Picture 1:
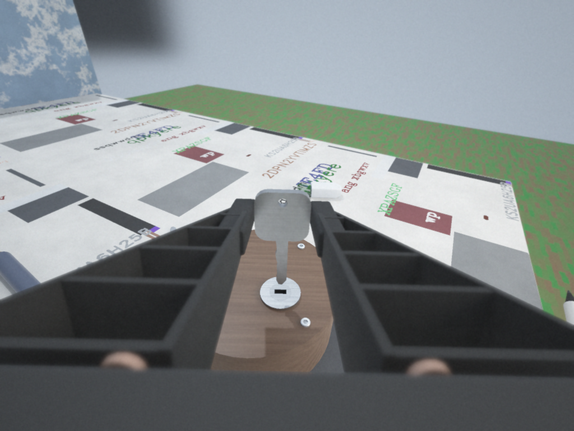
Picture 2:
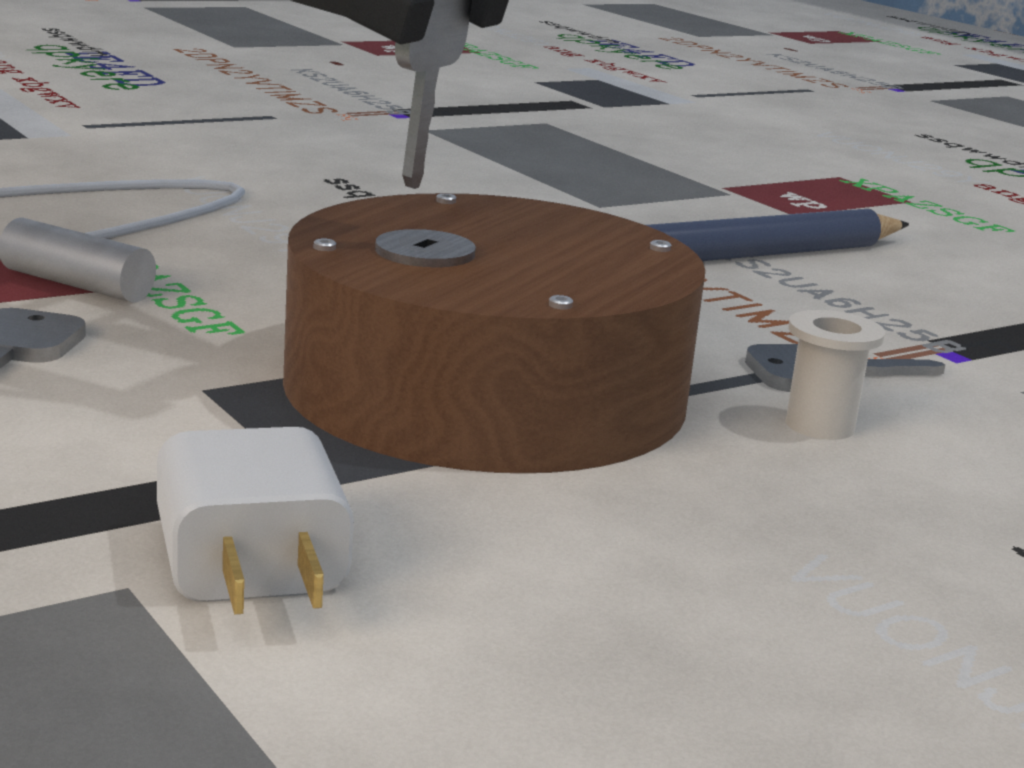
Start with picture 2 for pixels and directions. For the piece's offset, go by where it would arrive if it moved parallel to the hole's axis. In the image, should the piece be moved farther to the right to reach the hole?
Yes
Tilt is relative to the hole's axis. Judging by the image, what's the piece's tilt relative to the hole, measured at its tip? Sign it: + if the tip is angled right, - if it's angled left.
-4°
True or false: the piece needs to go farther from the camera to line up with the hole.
False
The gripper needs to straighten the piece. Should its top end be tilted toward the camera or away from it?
away
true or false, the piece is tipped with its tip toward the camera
false
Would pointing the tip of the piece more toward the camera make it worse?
No
